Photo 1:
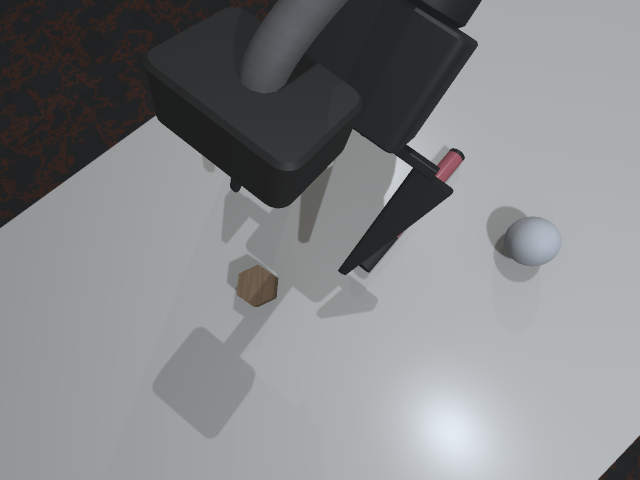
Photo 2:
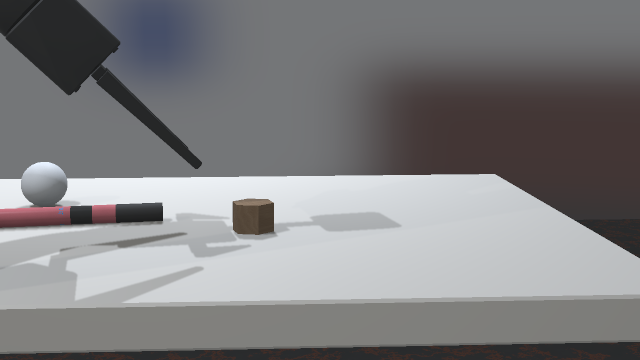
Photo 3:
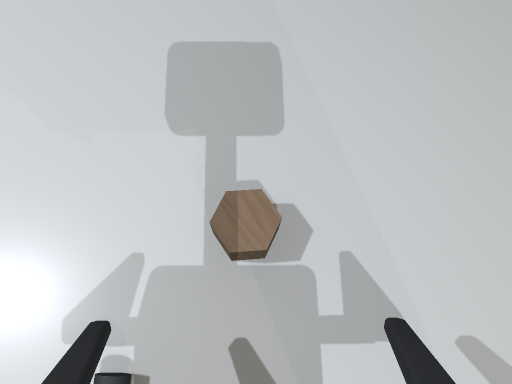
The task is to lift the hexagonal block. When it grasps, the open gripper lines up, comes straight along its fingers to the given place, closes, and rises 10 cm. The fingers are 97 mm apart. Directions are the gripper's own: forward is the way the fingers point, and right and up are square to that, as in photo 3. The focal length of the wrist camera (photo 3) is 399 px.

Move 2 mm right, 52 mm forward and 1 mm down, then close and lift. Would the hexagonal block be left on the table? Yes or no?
Yes
